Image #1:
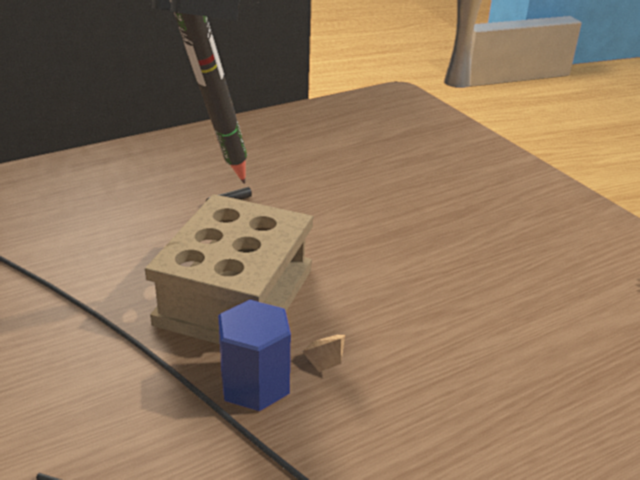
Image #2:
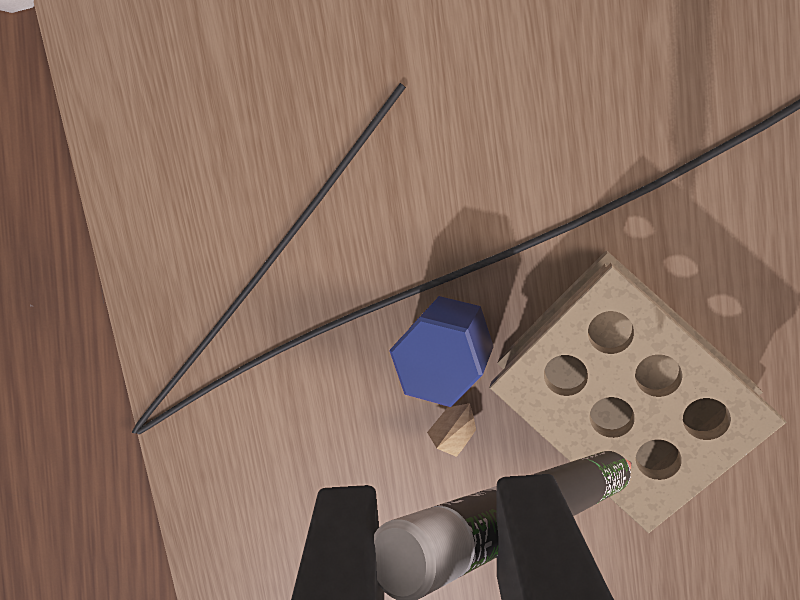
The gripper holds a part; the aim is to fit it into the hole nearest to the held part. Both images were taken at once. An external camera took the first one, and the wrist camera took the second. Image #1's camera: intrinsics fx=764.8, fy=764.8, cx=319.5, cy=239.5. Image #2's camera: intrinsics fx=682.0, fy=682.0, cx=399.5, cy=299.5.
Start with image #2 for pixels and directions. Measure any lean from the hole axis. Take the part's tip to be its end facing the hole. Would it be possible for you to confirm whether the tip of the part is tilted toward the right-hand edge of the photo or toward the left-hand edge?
It is tilted toward the right-hand edge.
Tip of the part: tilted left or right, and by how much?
Right by 15°
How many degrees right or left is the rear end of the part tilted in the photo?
15° left.
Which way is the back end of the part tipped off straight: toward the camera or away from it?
The back end is tipped toward the camera.
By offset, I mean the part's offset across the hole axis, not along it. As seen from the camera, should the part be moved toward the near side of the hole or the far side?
near
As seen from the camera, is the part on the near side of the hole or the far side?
far
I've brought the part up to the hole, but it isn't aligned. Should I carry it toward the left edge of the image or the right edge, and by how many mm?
The left edge, 3.0 mm
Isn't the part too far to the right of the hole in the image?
Yes
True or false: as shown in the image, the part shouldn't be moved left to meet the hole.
False
